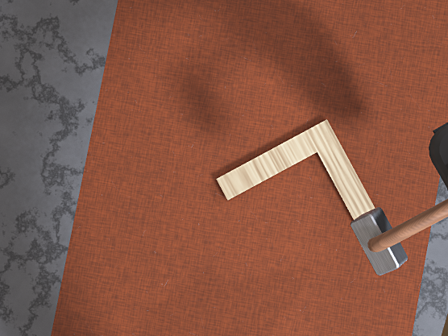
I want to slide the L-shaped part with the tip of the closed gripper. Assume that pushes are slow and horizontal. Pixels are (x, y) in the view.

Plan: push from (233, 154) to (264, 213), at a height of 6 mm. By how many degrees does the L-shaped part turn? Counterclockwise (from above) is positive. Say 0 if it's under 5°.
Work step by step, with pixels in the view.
In the view, it goes mostly down.
The center of mass is at (311, 174).
The push's line passes left of the center of mass.
Pushing down, left of the center of mass, turns it counterclockwise.
Answer: 32
